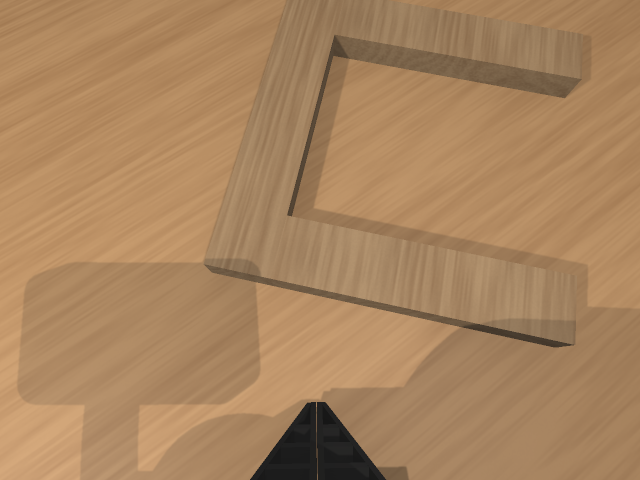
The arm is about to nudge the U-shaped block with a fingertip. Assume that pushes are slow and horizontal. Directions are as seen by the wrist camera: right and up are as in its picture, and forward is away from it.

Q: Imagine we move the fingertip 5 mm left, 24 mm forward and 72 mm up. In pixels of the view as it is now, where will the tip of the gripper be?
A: [305, 219]

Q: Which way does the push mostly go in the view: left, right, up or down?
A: up

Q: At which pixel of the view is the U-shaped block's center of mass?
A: [377, 139]

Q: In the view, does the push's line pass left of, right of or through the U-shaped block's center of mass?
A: Left of it

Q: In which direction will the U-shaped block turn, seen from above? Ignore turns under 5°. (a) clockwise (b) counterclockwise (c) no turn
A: a

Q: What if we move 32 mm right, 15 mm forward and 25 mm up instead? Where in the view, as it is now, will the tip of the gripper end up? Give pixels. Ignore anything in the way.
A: [397, 334]

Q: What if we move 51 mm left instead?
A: [178, 410]

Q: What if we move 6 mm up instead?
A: [315, 393]

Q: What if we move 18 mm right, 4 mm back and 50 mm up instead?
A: [367, 275]

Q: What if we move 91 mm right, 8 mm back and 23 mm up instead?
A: [578, 353]
